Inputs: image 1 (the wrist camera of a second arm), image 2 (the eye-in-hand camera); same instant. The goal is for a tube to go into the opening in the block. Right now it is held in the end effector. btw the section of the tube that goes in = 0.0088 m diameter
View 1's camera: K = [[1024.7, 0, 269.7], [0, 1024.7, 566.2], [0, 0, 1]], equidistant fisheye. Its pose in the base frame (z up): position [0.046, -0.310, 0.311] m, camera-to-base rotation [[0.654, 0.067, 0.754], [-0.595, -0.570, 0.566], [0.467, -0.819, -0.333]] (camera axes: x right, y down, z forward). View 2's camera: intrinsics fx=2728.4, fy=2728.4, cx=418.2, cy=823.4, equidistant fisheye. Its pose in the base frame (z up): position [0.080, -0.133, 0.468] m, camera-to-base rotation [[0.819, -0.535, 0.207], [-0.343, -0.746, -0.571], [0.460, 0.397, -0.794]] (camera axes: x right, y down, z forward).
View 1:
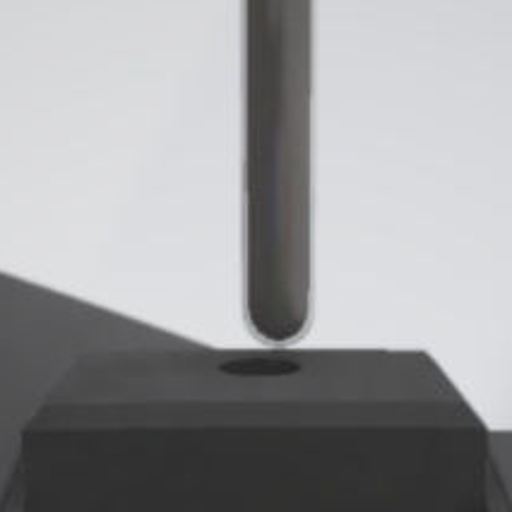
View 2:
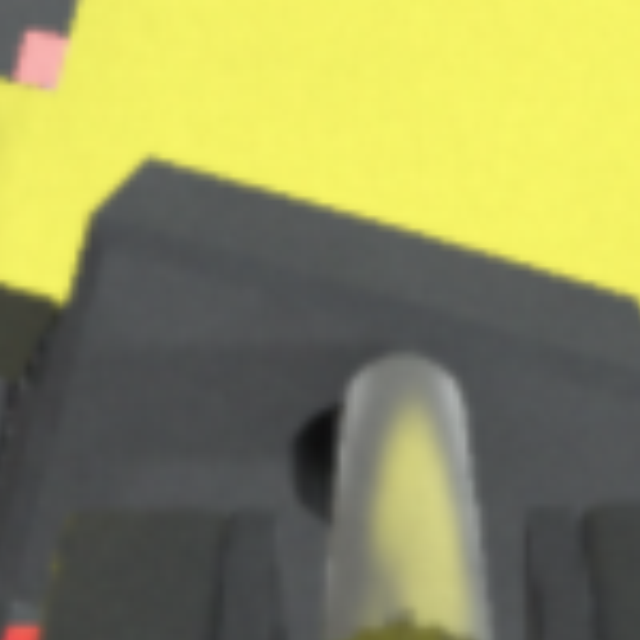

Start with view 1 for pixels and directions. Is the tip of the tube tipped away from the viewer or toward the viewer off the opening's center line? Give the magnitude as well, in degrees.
0.0 degrees
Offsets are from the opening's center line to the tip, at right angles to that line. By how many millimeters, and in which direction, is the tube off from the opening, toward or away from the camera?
6 mm away from the camera
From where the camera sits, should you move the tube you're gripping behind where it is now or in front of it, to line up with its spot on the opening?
In front
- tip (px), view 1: [278, 346]
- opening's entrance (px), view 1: [259, 367]
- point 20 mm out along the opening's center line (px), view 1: [259, 197]
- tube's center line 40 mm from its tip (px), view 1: [278, 19]
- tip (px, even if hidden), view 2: [403, 403]
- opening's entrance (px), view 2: [352, 466]
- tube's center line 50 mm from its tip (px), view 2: [405, 556]
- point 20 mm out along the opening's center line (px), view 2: [347, 523]
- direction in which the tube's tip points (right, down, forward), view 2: [-0.01, -0.33, 0.95]
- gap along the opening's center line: 1 mm
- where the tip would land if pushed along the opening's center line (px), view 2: [403, 400]
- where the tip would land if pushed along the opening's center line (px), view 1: [278, 356]
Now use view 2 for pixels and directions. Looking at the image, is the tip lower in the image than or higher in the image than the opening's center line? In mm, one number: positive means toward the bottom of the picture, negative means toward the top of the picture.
-5
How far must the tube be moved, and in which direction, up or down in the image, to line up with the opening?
5 mm down
